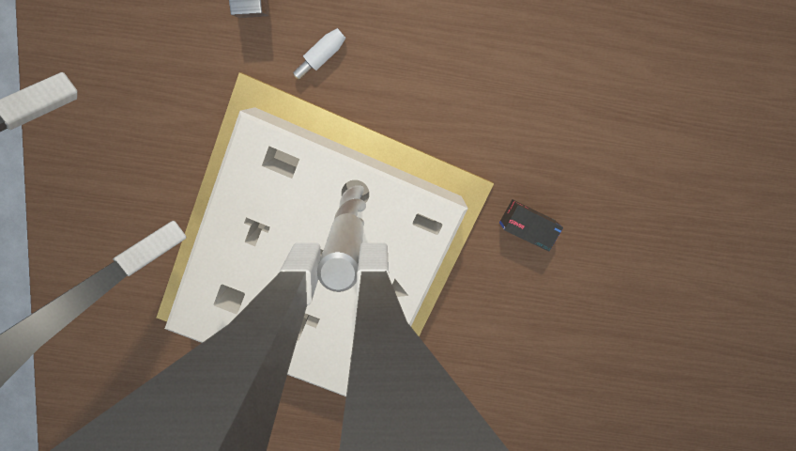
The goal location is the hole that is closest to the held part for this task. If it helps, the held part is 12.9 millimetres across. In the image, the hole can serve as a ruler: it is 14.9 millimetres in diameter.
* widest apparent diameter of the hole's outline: 28 px
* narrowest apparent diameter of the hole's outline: 27 px
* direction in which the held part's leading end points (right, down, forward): [-0.03, -0.26, 0.97]
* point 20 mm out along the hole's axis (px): (352, 202)
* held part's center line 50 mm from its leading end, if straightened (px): (345, 221)
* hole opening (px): (355, 193)
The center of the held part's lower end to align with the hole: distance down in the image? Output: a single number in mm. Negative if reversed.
0.0
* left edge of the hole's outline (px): (341, 193)
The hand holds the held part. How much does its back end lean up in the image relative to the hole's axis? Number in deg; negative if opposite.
0.7
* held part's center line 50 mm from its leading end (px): (349, 219)
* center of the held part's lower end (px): (354, 195)
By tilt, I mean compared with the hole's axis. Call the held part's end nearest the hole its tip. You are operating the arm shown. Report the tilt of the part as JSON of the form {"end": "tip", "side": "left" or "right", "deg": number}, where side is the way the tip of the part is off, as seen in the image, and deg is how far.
{"end": "tip", "side": "left", "deg": 1.8}
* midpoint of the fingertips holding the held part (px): (340, 258)
